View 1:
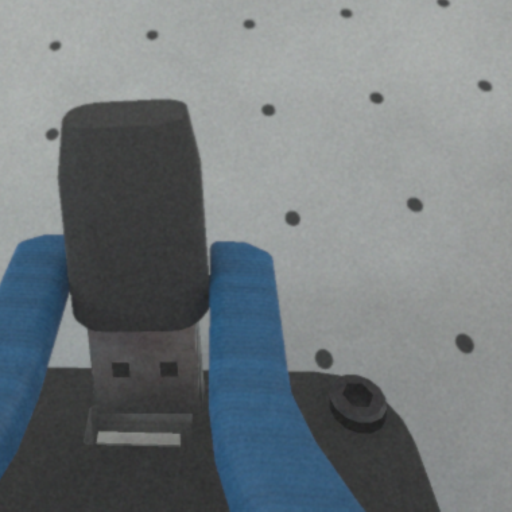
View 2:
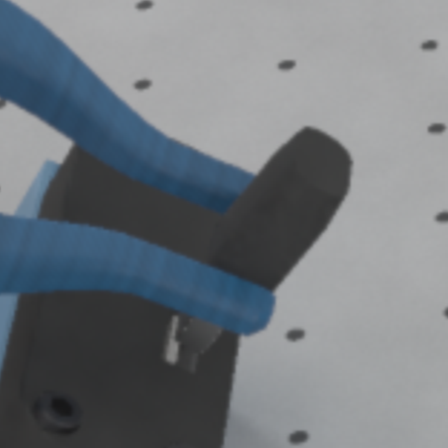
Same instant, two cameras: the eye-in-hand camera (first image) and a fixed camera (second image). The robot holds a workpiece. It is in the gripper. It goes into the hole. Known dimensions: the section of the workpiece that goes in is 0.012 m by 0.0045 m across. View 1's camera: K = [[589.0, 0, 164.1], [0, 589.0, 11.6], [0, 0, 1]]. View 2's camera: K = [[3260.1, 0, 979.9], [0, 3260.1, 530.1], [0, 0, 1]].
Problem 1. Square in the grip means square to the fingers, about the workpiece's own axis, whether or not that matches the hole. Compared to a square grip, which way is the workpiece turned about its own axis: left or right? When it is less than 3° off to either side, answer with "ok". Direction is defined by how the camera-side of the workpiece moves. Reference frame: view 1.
ok

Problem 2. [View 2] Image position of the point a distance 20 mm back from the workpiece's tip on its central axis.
[268, 229]

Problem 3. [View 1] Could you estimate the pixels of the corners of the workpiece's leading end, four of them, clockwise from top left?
[103, 383], [204, 383], [203, 415], [95, 415]

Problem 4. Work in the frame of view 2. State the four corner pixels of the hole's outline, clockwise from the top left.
[172, 303], [204, 317], [194, 373], [161, 359]

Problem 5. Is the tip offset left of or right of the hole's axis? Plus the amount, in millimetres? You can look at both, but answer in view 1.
1.6 mm right

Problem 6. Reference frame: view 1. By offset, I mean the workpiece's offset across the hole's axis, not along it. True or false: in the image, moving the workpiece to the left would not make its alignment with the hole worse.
True

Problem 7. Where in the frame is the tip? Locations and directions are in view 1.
[151, 399]

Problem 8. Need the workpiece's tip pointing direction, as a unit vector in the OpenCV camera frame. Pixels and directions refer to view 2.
[-0.64, 0.61, 0.47]

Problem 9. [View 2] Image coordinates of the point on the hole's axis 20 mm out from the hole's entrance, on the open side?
[245, 242]

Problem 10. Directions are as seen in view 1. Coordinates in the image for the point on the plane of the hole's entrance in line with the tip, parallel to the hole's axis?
[153, 430]

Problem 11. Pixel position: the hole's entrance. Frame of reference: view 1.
[138, 425]

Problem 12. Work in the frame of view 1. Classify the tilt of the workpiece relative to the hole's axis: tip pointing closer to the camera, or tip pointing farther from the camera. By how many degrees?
6° closer

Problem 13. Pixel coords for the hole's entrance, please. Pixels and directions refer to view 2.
[183, 338]

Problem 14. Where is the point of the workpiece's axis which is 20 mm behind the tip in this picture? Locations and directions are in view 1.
[136, 236]

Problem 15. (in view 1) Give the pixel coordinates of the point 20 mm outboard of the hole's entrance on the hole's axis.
[129, 280]

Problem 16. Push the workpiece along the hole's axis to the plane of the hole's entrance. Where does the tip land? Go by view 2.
[177, 344]

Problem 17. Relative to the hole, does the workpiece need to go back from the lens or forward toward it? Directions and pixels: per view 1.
Back from the lens, 0.8 mm.

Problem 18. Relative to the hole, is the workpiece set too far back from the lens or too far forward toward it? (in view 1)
Too far forward toward the lens, 0.8 mm.

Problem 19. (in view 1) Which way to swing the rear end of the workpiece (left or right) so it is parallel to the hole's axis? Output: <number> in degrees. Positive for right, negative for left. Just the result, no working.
1

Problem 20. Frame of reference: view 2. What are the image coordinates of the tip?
[191, 322]

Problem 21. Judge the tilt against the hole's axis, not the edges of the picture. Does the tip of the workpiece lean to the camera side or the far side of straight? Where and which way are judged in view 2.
It leans to the camera side, by 4°.

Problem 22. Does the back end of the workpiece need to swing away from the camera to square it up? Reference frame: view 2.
No
